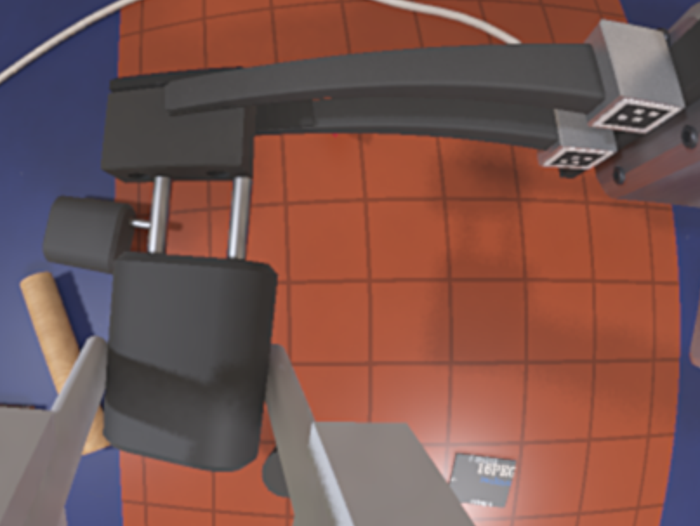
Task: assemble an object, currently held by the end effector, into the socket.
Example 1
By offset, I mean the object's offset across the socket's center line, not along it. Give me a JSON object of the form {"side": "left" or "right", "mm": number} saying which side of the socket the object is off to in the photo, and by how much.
{"side": "right", "mm": 5.7}
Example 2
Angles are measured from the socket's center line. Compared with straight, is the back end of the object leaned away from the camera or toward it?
Away from the camera
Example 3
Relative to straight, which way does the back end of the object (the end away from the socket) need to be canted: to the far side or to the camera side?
Camera side
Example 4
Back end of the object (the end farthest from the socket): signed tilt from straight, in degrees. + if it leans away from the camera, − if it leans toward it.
3°
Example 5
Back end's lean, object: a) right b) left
b
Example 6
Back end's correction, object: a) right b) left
a
